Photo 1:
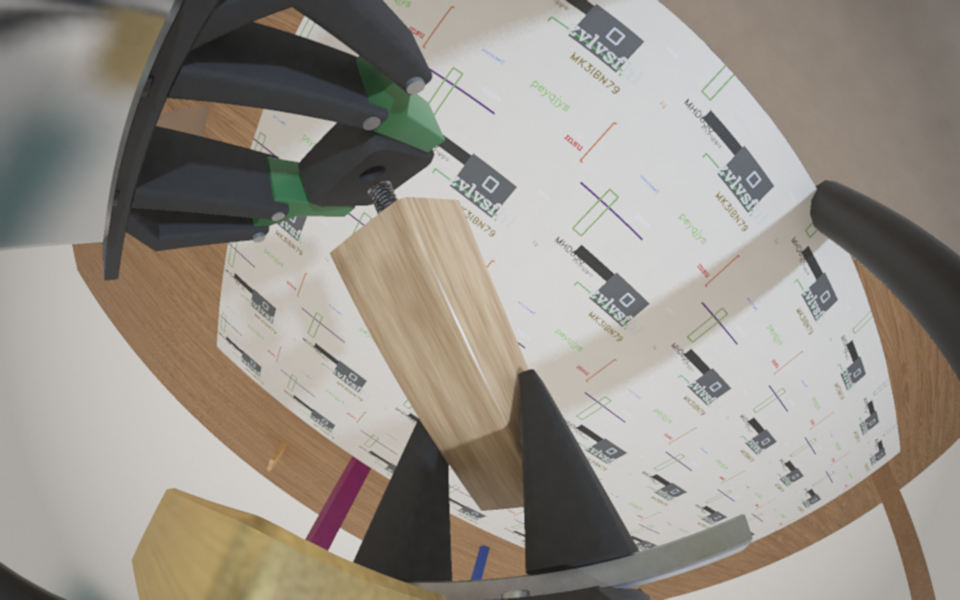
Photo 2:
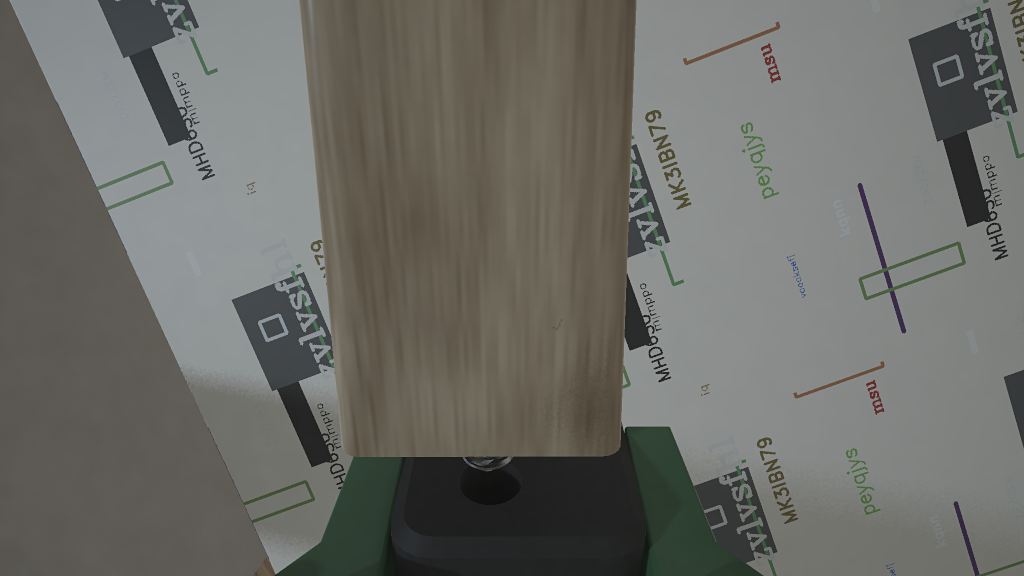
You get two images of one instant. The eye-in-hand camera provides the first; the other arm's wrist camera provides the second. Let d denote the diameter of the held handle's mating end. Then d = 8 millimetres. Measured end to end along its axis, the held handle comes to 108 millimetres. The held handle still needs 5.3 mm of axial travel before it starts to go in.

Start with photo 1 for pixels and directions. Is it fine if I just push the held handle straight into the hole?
Yes. It's lined up and straight, so slide it straight in.
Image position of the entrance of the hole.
x=372, y=173
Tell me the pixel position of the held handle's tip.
x=378, y=186
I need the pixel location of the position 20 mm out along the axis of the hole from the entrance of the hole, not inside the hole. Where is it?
x=395, y=227
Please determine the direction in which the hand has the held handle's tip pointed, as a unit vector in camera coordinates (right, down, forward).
[-0.43, -0.90, -0.04]
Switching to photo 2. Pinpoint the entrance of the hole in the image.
x=490, y=481
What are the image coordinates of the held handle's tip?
x=488, y=453
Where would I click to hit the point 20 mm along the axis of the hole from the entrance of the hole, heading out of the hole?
x=488, y=371
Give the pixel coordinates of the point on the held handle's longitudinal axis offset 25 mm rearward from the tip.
x=484, y=304
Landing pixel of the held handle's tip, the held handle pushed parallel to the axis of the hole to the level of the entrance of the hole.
x=488, y=480
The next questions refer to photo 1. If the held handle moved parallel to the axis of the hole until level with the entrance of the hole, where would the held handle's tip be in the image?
x=373, y=173
